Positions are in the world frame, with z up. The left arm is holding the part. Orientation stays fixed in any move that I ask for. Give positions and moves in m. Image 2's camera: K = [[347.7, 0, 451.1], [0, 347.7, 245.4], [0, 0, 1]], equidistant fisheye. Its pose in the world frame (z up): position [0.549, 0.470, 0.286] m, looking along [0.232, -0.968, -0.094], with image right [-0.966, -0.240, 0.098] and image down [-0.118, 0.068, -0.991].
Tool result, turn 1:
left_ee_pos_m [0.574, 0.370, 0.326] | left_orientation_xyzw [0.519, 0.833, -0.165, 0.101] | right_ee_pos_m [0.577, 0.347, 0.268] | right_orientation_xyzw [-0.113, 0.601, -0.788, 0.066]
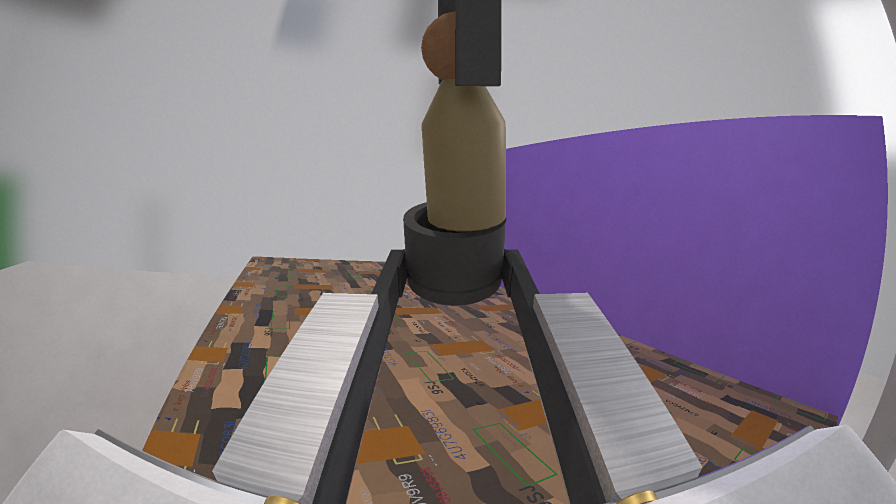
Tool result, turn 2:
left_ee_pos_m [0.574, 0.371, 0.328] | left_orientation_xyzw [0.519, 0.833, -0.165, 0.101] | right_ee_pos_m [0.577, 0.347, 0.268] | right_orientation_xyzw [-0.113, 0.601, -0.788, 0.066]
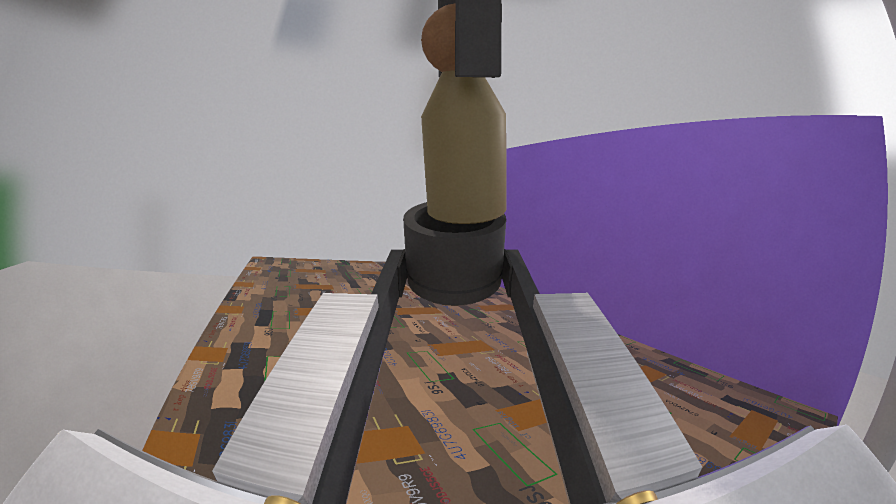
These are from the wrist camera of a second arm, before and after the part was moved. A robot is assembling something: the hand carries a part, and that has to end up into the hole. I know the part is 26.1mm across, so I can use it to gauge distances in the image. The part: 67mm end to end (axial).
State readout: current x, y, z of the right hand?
[0.577, 0.347, 0.268]

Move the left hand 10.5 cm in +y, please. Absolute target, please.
[0.574, 0.476, 0.328]
